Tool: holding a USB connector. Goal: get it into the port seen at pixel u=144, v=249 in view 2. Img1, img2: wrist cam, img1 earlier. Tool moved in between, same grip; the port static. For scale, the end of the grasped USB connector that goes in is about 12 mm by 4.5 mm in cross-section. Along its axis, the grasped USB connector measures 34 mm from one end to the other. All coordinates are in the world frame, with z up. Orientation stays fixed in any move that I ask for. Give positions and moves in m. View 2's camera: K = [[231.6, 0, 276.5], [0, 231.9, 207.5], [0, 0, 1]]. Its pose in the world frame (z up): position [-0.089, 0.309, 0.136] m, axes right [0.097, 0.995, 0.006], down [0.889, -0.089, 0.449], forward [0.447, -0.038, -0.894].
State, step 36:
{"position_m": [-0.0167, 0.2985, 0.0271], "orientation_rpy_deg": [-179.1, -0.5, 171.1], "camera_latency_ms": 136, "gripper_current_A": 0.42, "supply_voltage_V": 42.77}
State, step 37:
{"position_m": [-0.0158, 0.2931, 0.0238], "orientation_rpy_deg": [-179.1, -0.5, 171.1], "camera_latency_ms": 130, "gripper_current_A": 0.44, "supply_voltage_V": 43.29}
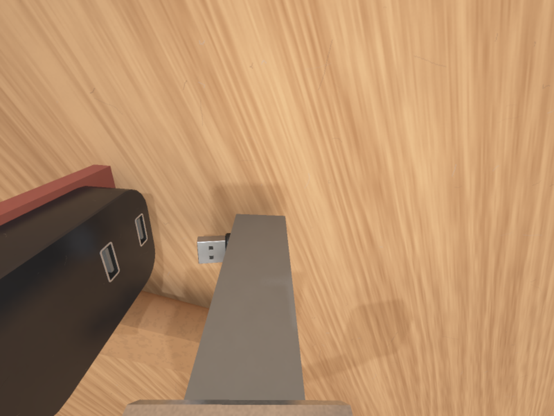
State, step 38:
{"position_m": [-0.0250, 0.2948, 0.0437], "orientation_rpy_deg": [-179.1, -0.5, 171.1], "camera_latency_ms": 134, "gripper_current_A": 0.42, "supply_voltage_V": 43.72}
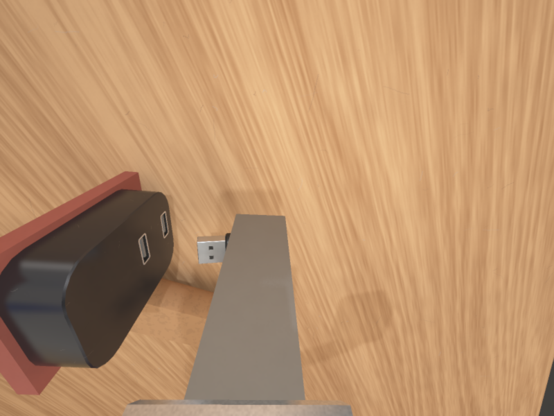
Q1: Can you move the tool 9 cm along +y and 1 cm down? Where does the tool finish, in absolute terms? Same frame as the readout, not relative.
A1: [-0.0250, 0.3848, 0.0337]
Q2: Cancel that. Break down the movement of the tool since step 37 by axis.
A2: [-0.0092, 0.0017, 0.0199]
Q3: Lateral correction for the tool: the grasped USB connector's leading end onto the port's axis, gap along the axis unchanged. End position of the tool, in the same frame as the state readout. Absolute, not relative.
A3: [-0.0248, 0.2948, 0.0449]
